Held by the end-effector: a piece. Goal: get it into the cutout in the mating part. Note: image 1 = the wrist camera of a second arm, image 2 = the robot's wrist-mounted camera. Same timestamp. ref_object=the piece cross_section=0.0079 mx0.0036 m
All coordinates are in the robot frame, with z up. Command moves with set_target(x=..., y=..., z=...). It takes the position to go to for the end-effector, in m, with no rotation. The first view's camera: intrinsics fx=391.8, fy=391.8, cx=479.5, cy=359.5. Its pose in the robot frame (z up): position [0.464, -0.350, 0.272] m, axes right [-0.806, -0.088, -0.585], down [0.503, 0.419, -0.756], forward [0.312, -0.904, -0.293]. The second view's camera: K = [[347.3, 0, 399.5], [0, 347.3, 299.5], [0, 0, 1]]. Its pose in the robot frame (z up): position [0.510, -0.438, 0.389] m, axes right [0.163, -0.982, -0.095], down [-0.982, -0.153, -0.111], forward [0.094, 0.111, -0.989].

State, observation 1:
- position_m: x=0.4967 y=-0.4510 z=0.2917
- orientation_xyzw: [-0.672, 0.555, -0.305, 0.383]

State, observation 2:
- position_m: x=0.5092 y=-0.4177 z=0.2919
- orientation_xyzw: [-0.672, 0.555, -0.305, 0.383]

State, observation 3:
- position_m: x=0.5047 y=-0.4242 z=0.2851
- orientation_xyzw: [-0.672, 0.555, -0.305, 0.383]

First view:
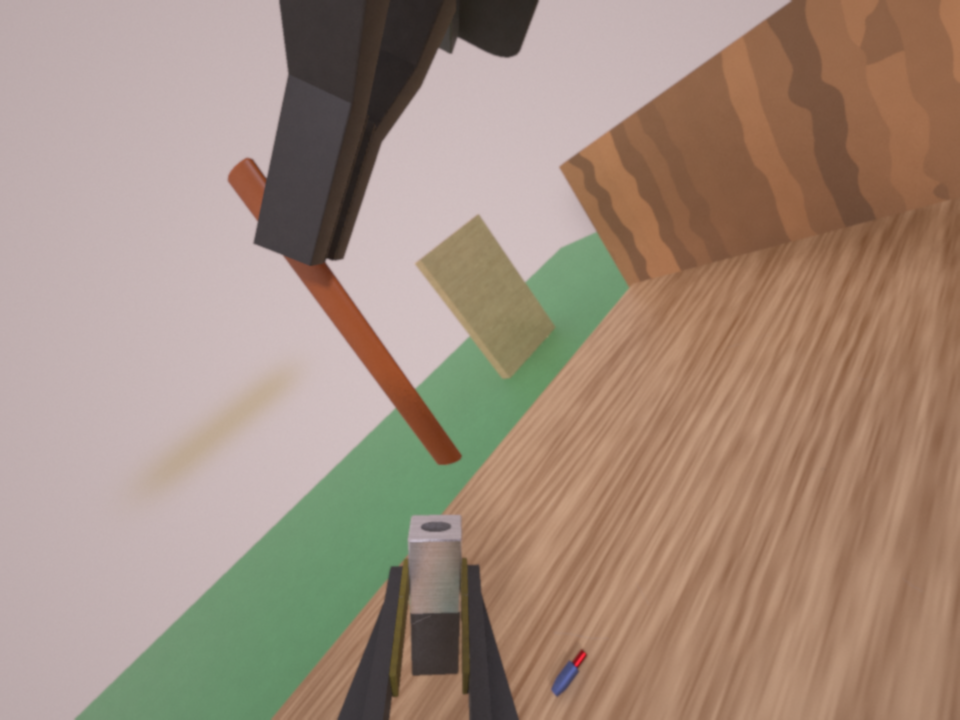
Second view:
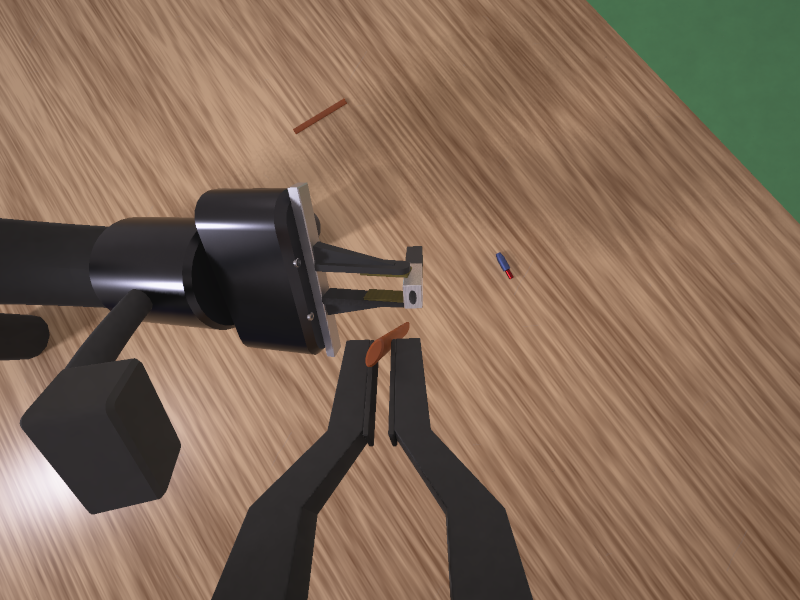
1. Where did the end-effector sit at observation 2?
x=0.5092 y=-0.4177 z=0.2919

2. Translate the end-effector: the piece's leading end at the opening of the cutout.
set_target(x=0.5216, y=-0.4243, z=0.2696)

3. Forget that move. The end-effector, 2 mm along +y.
set_target(x=0.5047, y=-0.4222, z=0.2851)
